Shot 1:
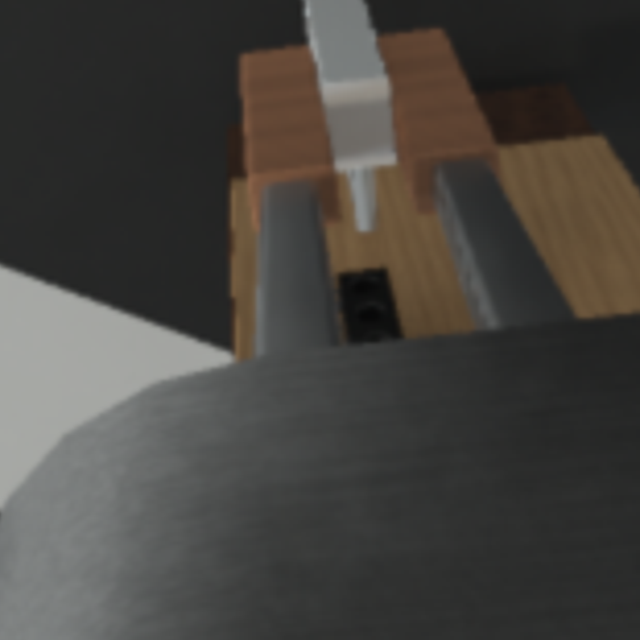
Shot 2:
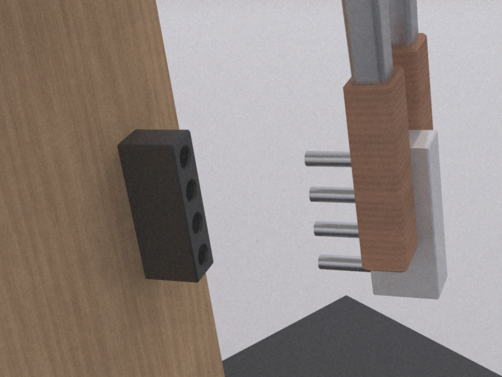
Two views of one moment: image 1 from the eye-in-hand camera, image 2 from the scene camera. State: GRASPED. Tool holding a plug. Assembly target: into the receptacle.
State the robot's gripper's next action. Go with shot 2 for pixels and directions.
It's lined up and straight, so push it straight in.
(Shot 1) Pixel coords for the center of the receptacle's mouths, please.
(372, 326)
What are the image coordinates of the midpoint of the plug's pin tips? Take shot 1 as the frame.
(358, 183)
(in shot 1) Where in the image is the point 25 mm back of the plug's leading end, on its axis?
(343, 38)
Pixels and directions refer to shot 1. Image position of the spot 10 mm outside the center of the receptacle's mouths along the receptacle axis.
(367, 276)
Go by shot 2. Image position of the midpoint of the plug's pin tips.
(313, 211)
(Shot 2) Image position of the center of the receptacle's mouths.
(194, 207)
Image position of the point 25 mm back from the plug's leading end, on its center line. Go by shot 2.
(433, 216)
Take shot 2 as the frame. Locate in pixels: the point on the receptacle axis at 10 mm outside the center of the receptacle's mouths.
(236, 209)
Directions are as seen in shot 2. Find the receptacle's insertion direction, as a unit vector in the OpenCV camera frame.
[-0.92, -0.03, 0.38]
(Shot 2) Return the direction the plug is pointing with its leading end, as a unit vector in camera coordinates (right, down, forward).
[-0.92, -0.03, 0.39]
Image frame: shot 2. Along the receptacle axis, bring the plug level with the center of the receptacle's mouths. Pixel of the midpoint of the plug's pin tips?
(194, 206)
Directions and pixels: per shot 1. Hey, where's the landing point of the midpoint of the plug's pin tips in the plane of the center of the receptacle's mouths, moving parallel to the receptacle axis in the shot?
(374, 327)
